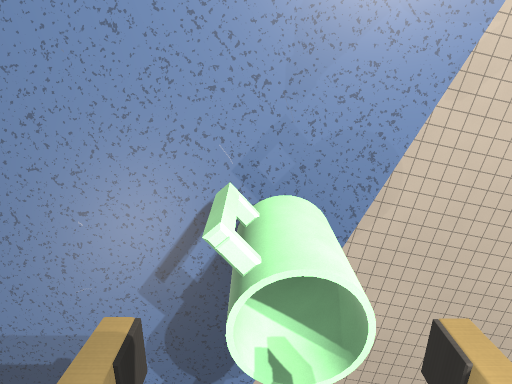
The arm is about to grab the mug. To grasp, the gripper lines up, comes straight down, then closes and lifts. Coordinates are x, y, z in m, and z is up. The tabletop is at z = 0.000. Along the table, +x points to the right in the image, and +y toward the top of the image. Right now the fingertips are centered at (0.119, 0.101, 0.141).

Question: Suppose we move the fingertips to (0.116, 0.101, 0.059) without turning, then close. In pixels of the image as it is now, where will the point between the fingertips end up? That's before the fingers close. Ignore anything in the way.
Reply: (266, 226)

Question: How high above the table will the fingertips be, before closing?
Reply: 0.059 m

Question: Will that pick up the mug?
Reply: Yes

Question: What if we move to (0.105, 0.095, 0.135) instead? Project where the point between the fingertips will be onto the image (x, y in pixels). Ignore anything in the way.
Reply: (239, 347)

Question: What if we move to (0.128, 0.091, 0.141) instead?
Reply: (315, 371)
